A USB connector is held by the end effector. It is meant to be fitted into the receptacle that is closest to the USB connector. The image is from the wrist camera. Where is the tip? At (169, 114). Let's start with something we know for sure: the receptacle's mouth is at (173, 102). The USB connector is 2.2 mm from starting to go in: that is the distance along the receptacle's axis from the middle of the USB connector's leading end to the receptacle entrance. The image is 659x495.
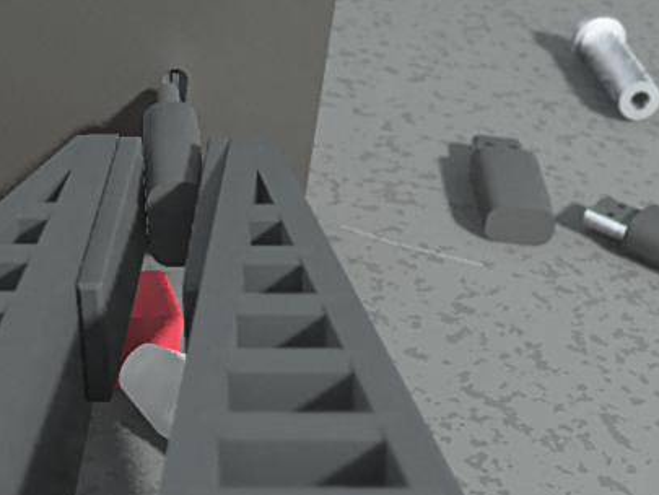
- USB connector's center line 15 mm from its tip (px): (173, 175)
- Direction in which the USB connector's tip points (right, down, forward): [-0.14, -0.48, 0.87]
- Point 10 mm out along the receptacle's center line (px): (173, 141)
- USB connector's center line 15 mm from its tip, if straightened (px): (168, 176)
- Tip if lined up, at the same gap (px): (173, 111)
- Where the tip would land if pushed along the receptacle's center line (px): (169, 106)

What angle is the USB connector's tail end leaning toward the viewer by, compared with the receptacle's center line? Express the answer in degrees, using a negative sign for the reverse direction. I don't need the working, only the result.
0.6

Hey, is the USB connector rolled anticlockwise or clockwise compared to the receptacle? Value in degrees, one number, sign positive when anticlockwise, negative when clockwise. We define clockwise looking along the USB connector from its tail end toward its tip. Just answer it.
8.0

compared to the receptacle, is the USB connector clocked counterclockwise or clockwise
counterclockwise

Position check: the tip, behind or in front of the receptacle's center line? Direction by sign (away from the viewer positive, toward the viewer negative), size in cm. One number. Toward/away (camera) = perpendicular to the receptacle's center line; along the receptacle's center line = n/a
0.05

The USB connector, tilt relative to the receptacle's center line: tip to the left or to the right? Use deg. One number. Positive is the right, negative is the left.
-2.1

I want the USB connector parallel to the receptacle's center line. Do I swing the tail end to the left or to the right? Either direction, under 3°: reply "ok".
ok
